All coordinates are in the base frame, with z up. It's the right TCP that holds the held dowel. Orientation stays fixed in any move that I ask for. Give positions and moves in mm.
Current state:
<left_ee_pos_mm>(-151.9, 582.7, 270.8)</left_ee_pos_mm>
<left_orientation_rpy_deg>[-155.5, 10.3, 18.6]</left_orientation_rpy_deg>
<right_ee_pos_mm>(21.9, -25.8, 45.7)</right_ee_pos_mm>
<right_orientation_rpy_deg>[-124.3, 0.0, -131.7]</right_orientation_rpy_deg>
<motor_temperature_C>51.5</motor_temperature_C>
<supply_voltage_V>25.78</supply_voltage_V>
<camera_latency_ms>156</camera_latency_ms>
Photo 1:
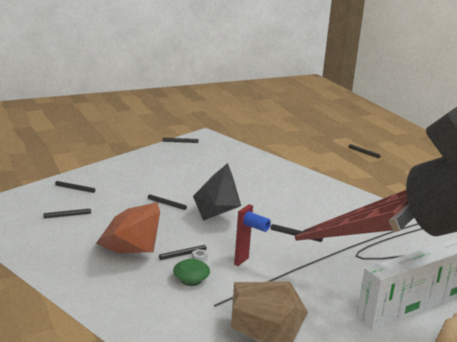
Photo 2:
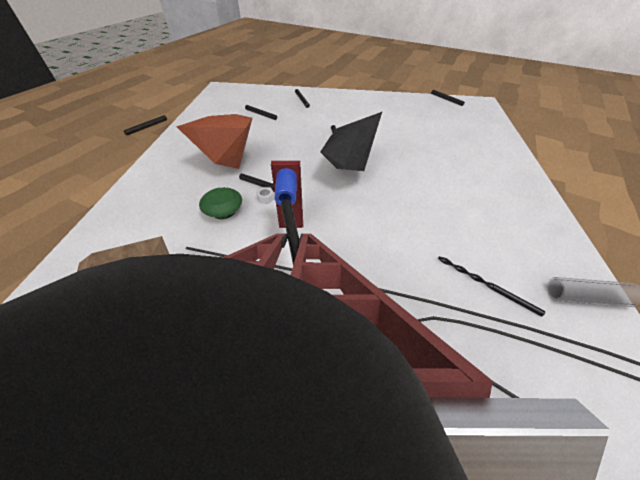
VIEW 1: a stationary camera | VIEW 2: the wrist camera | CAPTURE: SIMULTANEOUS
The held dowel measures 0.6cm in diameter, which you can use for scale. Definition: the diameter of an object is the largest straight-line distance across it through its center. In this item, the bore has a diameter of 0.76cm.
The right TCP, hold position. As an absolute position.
(21.9, -25.8, 45.7)

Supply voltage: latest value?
25.78 V
